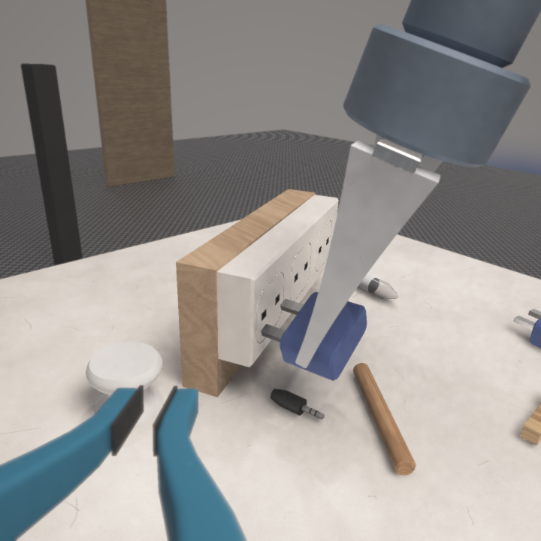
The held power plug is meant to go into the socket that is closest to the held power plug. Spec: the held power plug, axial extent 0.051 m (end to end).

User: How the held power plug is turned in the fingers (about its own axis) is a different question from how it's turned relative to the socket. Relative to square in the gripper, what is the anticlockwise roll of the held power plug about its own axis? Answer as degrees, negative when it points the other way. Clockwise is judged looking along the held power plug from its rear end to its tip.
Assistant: 22
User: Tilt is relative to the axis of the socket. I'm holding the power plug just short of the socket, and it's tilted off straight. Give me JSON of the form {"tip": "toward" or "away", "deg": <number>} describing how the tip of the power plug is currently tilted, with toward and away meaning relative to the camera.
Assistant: {"tip": "away", "deg": 11}
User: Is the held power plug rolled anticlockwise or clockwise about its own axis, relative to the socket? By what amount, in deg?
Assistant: Anticlockwise, 22 degrees
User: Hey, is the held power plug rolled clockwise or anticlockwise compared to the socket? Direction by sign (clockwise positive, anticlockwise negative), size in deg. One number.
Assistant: -22
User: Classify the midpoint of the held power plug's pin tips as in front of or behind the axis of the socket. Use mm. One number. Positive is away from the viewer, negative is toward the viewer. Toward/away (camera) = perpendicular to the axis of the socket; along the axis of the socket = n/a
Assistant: -2.7
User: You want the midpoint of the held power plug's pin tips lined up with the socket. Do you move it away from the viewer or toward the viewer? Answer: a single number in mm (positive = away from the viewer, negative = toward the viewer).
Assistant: 2.7
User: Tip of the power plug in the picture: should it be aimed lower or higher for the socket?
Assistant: lower
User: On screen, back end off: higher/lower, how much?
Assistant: Lower, 5°
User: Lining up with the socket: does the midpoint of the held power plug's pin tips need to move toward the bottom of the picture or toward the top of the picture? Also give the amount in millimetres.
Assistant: Up, 5.3 mm
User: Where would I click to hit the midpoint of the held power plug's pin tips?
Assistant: (273, 316)
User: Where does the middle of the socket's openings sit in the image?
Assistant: (270, 306)
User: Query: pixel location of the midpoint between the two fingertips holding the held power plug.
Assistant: (315, 339)
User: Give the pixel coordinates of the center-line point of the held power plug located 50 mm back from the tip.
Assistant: (349, 342)
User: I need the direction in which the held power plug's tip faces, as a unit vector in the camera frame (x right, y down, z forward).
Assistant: [-0.83, -0.24, 0.50]
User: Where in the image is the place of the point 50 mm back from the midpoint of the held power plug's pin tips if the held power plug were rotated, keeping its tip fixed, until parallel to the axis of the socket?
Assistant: (355, 335)
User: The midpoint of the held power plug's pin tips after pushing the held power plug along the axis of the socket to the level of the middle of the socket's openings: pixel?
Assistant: (267, 315)
